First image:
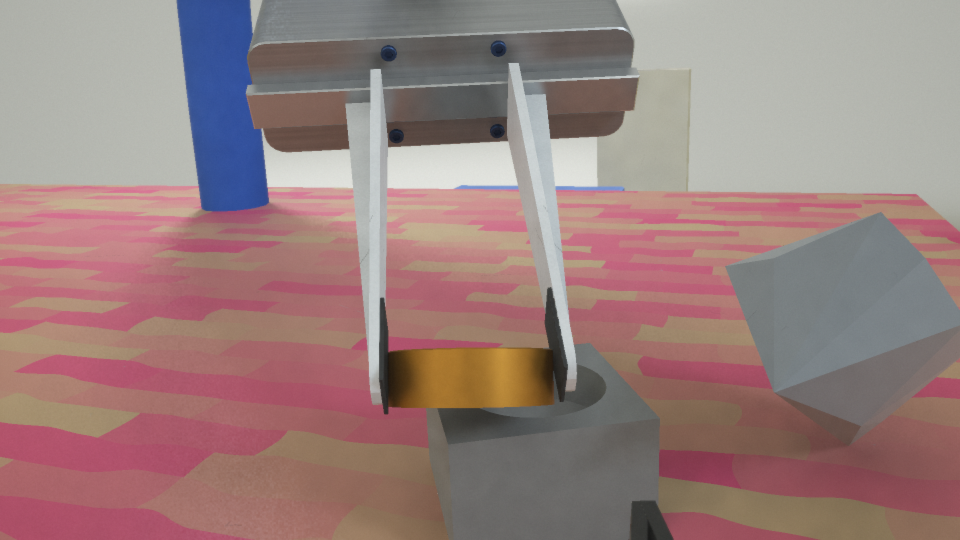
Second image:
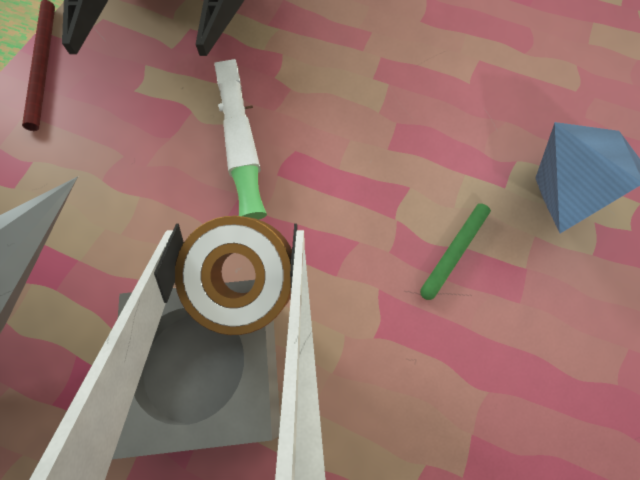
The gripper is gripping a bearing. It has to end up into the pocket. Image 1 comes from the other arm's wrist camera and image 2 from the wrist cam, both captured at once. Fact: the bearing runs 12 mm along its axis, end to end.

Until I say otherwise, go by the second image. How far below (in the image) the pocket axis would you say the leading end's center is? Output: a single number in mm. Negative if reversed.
-29.0

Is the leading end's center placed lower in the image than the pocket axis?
no

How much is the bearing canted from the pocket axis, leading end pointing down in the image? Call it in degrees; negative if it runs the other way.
-23

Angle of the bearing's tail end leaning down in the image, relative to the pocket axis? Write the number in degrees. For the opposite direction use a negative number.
23

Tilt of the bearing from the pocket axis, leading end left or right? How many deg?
right, 3°

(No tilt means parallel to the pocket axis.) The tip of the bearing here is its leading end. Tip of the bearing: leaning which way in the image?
Right

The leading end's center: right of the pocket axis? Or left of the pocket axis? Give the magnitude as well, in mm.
right, 18.1 mm

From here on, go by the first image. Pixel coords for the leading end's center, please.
[471, 405]

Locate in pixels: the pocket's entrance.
[533, 385]

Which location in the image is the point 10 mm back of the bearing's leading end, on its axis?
[470, 360]

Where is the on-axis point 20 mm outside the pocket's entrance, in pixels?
[531, 314]

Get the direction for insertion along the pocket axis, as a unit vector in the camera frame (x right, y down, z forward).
[0.04, 0.96, 0.26]

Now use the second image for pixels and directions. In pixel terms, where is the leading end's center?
[242, 272]

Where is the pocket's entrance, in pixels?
[187, 363]

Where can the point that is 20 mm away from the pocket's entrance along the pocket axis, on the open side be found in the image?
[166, 355]

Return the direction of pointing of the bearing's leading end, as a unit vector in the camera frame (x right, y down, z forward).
[0.05, -0.02, 1.00]

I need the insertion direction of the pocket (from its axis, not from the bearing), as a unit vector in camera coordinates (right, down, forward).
[0.00, 0.37, 0.93]

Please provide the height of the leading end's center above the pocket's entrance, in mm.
9.2 mm

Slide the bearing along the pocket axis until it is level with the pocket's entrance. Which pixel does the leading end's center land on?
[246, 279]

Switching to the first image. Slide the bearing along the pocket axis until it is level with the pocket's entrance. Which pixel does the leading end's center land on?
[473, 441]
